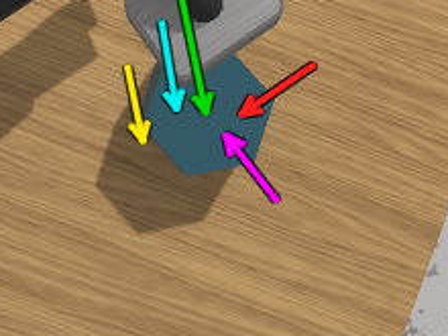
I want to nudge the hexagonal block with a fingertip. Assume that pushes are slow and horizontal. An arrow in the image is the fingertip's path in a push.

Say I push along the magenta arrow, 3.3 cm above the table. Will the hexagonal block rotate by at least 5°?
No
